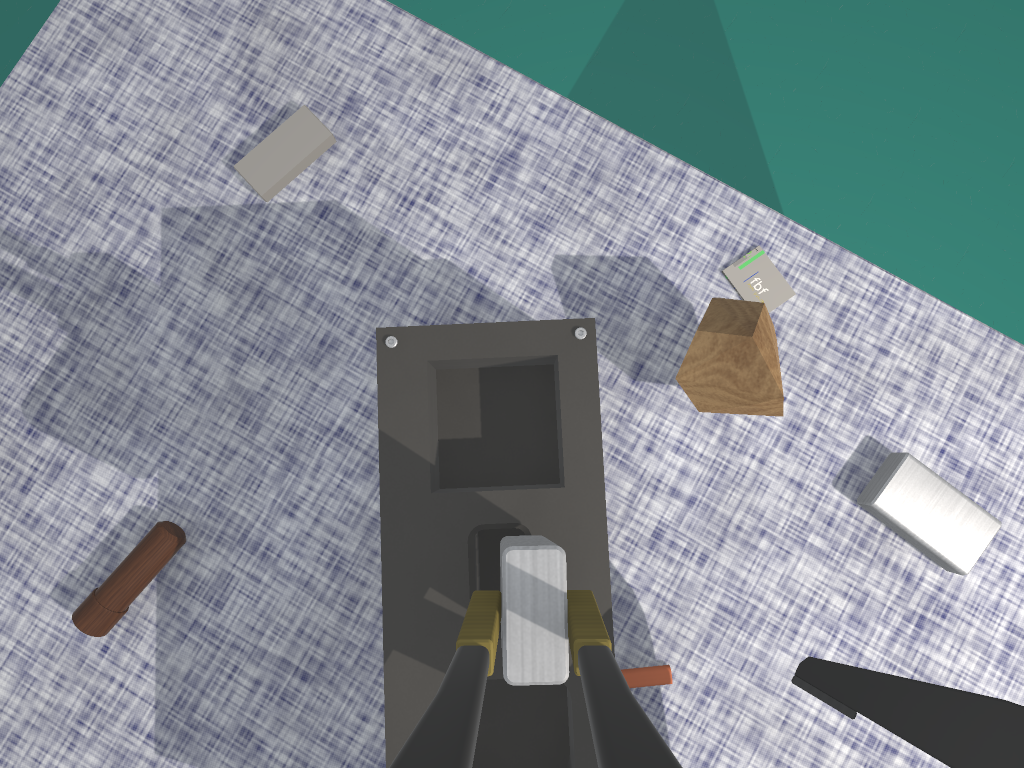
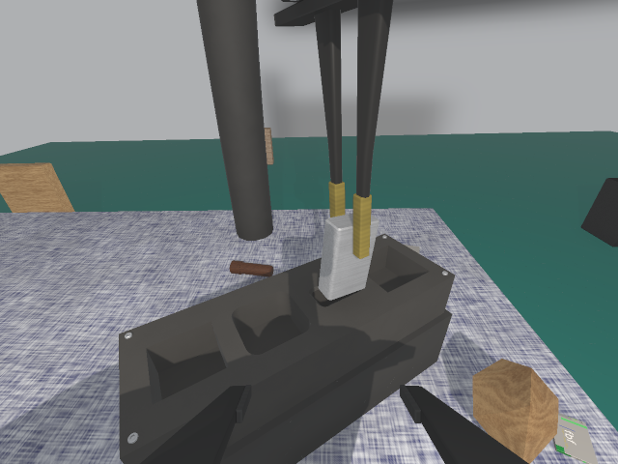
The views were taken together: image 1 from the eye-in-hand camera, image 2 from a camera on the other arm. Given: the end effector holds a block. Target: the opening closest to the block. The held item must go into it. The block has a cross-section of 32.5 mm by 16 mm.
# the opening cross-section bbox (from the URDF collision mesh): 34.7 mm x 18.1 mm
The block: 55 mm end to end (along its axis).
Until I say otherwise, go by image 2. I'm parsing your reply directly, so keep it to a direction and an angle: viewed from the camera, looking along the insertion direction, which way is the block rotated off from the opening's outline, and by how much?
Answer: clockwise 1.9°
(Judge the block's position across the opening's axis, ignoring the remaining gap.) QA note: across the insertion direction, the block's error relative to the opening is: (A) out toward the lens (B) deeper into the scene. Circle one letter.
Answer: A
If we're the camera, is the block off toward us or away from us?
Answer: toward us
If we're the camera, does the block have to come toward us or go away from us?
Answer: away from us
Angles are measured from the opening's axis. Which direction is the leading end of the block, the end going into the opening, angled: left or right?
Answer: left
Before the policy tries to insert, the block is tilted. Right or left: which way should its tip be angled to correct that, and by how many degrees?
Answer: Right, 5.2 degrees
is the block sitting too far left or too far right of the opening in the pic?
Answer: too far right
